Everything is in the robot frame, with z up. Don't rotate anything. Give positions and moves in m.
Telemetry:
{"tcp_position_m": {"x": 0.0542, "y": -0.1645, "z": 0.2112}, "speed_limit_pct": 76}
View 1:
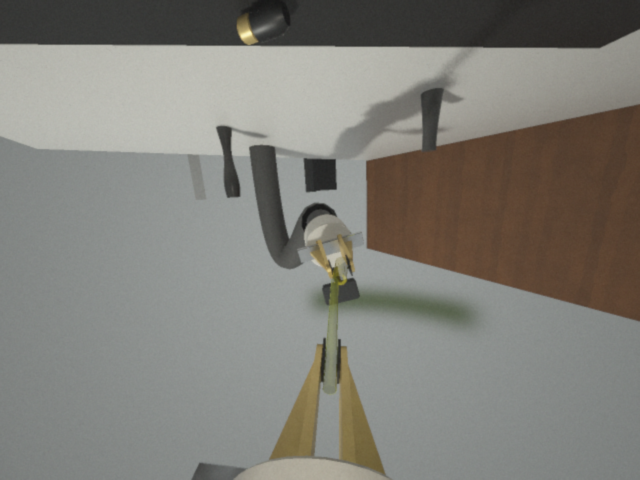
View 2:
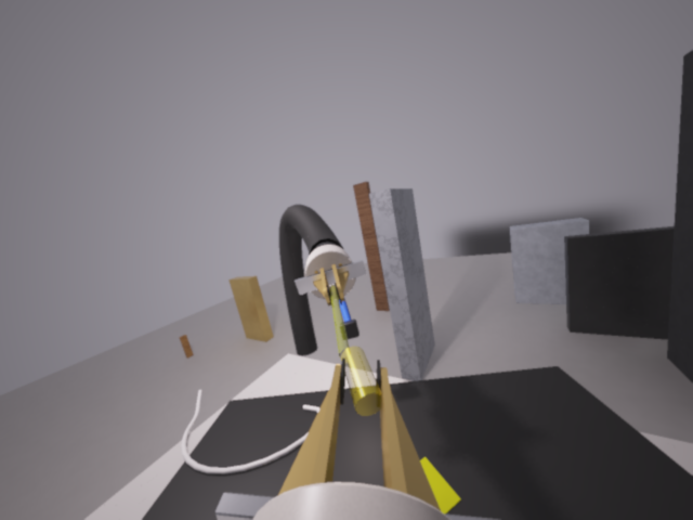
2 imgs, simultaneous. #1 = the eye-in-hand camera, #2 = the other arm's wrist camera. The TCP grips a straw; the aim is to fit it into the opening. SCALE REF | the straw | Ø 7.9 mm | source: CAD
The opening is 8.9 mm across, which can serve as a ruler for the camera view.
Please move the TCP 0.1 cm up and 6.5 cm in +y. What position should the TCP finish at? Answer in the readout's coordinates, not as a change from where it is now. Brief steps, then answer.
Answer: Now at {"x": 0.0542, "y": -0.1645, "z": 0.2112}
Move by {"x": 0.0000, "y": 0.0650, "z": 0.0010}
x: 0.0542 + 0.0000 = 0.0542
y: -0.1645 + 0.0650 = -0.0995
z: 0.2112 + 0.0010 = 0.2122
Answer: {"x": 0.0542, "y": -0.0995, "z": 0.2122}
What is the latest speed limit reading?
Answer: 76%
